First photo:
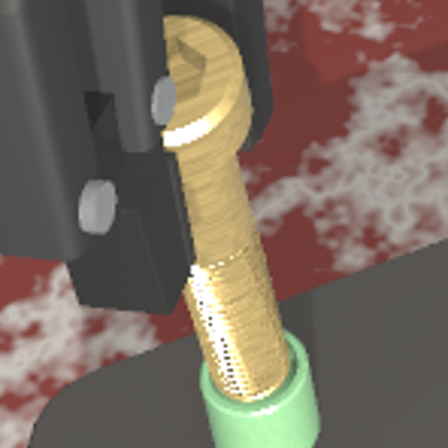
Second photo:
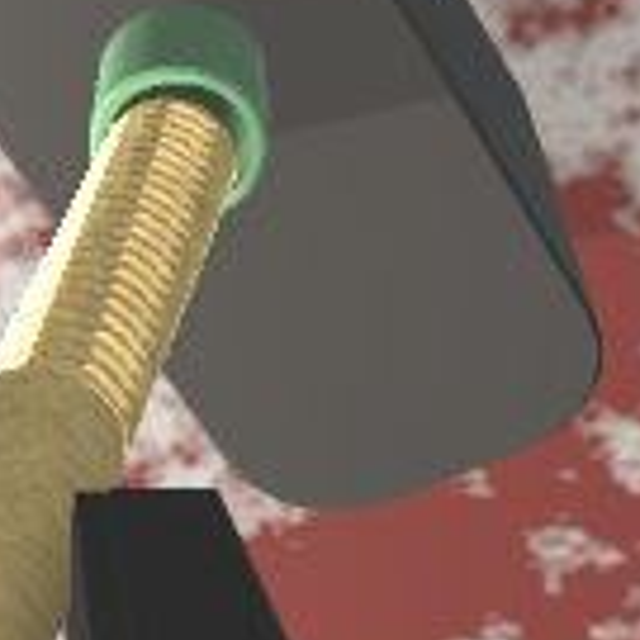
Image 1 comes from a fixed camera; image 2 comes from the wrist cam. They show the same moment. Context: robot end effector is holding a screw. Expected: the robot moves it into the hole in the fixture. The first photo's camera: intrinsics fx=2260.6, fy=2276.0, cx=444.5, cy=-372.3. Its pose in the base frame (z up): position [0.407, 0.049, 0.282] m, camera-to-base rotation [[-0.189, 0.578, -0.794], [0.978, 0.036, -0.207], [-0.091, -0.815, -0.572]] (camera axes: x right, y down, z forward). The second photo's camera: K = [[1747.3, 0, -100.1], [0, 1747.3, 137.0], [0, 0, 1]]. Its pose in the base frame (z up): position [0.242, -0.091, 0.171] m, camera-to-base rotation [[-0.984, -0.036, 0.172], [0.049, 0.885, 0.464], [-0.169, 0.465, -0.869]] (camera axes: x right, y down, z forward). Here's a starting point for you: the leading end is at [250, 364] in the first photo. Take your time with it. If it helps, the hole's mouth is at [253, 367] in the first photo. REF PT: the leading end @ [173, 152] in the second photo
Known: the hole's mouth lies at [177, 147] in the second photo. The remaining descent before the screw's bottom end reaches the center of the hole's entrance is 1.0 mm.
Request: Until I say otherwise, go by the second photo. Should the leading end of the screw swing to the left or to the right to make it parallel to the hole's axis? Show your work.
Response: Leading end at [173, 152]
30 mm back along its center line: [63, 398]
If it were straight, that would be at [157, 388]
The difference has a component of 93.9 px to the left
At about 16.62 px/mm, that's 93.9 / 16.62 = 5.6 mm
Its rear end leans asin(5.6 / 30) = 11° that way, so its leading end points to the right
Answer: left

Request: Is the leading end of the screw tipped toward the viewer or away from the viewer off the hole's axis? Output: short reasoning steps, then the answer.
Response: Leading end at [173, 152]
30 mm back along its center line: [63, 398]
If it were straight, that would be at [157, 388]
The difference has a component of 24.9 px away from the viewer
At about 13.44 px/mm, that's 24.9 / 13.44 = 1.9 mm
Its rear end leans asin(1.9 / 30) = 4° that way, so its leading end points toward the viewer
Answer: toward

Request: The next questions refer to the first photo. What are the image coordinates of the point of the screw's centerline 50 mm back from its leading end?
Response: [187, 148]

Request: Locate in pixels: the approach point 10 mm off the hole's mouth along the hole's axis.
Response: [241, 314]

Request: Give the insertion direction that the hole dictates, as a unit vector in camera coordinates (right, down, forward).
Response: [0.09, 0.82, 0.57]

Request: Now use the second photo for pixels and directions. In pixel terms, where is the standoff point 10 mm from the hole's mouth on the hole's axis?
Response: [173, 214]

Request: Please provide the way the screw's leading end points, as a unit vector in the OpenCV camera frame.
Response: [0.35, -0.50, 0.79]

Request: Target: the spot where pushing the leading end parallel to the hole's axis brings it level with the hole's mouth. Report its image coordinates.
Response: [174, 145]

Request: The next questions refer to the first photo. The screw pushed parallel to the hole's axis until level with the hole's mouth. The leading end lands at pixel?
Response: [251, 369]

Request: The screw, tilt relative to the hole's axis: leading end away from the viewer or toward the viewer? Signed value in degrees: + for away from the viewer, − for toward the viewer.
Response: 11

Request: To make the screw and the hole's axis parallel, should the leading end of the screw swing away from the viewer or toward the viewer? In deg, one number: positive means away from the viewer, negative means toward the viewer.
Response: -11
